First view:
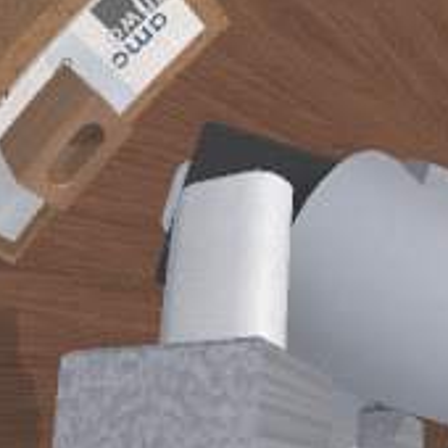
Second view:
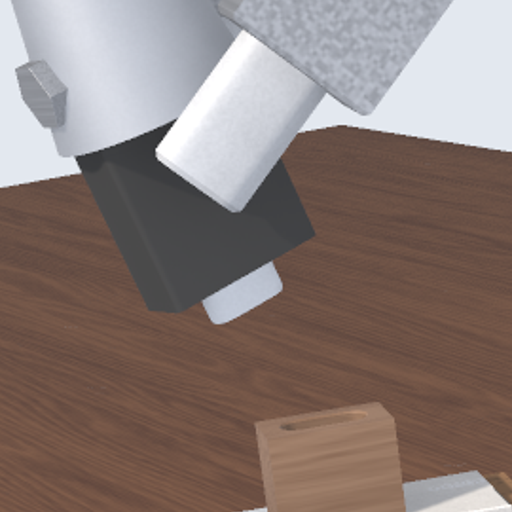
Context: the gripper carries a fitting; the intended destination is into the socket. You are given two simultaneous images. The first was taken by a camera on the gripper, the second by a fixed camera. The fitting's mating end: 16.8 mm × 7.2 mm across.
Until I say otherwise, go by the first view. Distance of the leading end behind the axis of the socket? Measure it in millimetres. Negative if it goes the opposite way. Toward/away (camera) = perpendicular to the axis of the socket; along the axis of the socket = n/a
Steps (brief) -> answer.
The first view: leading end at x=180, y=196, socket at x=76, y=155
The second view: leading end at x=248, y=305, socket at x=323, y=420
Let g be the gap along the axis, d the offset away from the first view's camera, and s the offset to the right in the first view
s ≈ 12.2 mm
In the first view it looks 20.7 mm out along the axis: 0.58 g + 0.81 d - 0.06 s = 20.7
In the second view it looks 24.9 mm out along the axis: 0.97 g + 0.24 d + 0.01 s = 24.9
Solving: g = 23.1 mm, d = 9.9 mm
Final answer: 9.9
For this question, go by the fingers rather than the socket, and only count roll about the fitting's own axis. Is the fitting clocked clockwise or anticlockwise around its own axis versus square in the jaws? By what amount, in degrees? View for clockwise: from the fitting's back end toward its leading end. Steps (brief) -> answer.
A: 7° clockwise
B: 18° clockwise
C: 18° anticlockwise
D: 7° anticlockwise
Across its leading end, its midline runs from x=169, y=231 to x=192, y=161
Square in the fingers, that would run from x=162, y=228 to x=199, y=165
So it's rolled about 18° anticlockwise
Final answer: C
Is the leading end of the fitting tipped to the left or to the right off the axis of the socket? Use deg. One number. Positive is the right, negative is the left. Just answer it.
-17
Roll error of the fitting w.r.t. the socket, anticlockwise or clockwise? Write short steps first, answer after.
Across its leading end, its midline runs from x=169, y=231 to x=192, y=161
Matched to the socket, that would run from x=162, y=228 to x=199, y=165
So it's rolled about 18° anticlockwise
Final answer: Anticlockwise
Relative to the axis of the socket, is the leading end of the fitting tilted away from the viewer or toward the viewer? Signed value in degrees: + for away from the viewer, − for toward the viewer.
4
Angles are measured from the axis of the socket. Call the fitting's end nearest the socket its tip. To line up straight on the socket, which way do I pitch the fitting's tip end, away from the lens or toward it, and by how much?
Toward the lens, 4°
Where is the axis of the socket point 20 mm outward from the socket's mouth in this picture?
x=108, y=200
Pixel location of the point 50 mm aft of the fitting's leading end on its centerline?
x=373, y=279
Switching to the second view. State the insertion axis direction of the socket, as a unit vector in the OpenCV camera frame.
[0.10, 0.96, 0.28]
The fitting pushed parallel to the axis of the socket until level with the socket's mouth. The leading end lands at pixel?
x=264, y=416
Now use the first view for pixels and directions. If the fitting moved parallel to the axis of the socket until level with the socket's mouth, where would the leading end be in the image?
x=136, y=147
